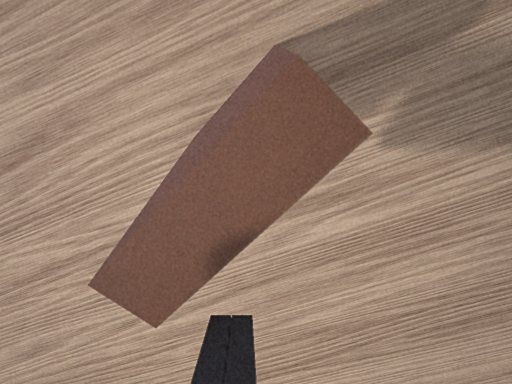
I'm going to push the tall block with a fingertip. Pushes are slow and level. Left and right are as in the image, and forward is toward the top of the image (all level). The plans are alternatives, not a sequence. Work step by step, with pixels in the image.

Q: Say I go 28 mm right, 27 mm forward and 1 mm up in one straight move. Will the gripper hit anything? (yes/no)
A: Path of the gripper's tip: (232, 330) to (341, 254)
Height above the table: 117 mm to 118 mm
Nothing is in the way.
Answer: no

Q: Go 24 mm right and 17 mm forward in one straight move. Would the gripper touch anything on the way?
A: Path of the gripper's tip: (232, 330) to (320, 284)
Height above the table: 117 mm to 117 mm
Nothing is in the way.
Answer: No.
